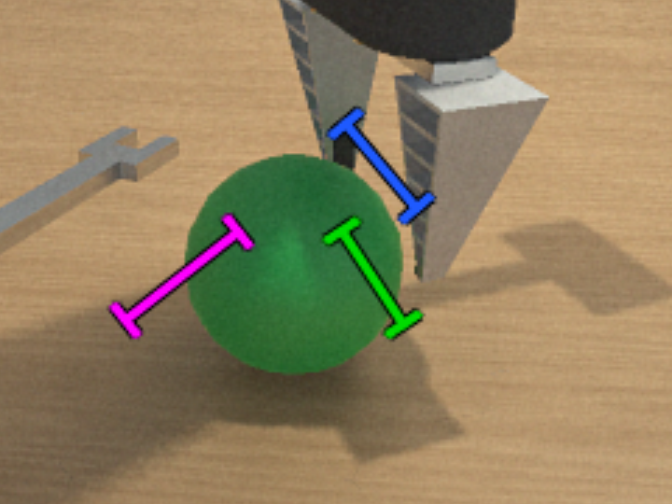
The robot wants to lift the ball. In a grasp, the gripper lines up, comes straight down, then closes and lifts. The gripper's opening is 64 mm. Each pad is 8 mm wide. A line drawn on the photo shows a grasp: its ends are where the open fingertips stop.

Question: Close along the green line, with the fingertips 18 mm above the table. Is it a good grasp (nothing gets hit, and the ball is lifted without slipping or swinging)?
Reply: No
